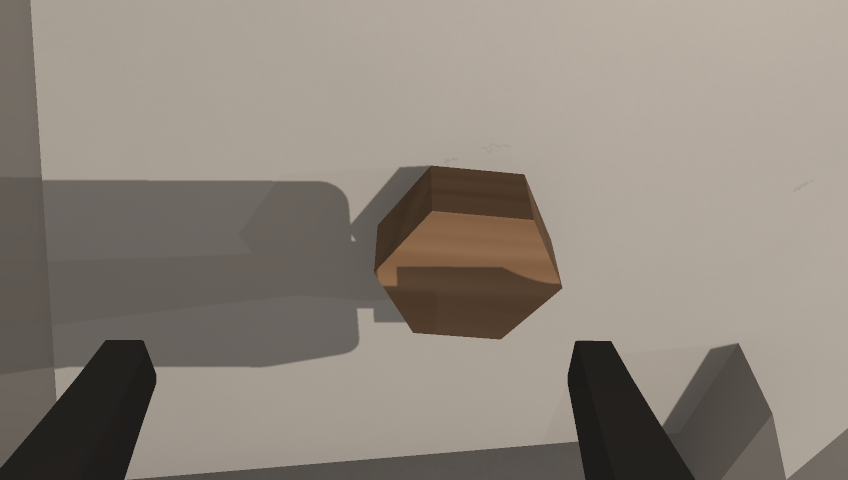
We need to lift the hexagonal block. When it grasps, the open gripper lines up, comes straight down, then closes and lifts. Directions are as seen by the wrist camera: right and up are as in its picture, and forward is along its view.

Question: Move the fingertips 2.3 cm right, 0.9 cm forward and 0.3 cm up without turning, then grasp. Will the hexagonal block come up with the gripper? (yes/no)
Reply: no
